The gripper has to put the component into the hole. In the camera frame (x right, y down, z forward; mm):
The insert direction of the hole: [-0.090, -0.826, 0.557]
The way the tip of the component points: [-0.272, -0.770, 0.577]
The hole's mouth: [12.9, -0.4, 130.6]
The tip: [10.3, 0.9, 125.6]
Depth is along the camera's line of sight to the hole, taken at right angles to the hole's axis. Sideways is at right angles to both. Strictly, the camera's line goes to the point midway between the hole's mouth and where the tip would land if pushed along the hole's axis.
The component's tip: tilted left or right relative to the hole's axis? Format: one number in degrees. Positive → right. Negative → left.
-11
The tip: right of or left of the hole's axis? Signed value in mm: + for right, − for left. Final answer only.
-2.4
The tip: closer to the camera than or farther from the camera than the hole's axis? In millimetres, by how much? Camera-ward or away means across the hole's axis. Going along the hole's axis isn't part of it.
3.9 mm closer
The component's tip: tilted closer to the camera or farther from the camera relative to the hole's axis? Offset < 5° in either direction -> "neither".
neither
